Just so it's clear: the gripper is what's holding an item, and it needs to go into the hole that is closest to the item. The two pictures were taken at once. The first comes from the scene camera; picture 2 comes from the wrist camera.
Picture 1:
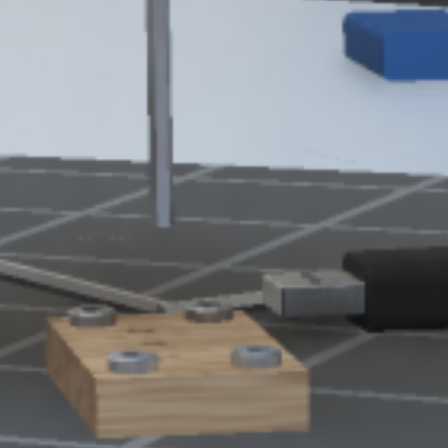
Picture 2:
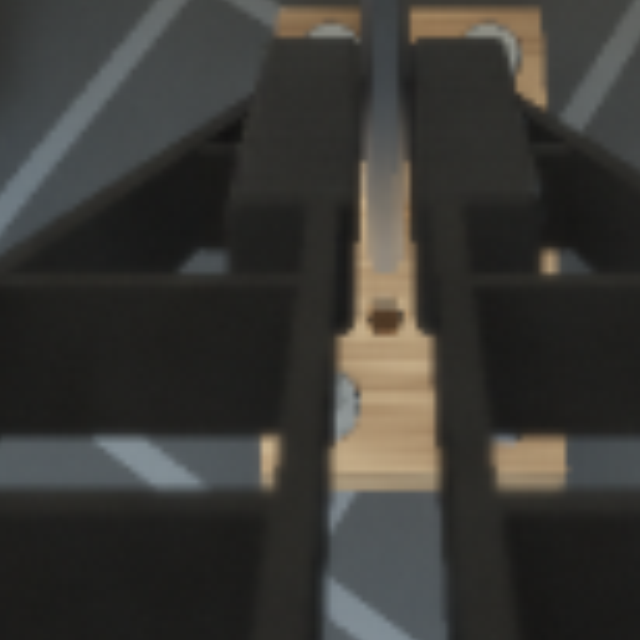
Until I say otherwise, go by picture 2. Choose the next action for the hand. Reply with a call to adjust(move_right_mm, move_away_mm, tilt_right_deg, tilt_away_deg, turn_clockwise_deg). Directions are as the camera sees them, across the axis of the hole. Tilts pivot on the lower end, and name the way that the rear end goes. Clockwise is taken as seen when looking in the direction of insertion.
adjust(0.0, -0.1, 0, 0, 0)
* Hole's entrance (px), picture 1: (164, 356)
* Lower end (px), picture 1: (162, 226)
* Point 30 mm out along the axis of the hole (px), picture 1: (160, 125)
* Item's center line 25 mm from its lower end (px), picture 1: (158, 33)
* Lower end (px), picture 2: (385, 257)
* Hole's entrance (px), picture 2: (385, 315)
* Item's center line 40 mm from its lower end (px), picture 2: (385, 64)
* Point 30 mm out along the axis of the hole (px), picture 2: (385, 206)
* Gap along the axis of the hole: 16.9 mm
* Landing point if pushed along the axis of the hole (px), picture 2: (385, 314)
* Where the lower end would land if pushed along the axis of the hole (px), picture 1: (164, 356)
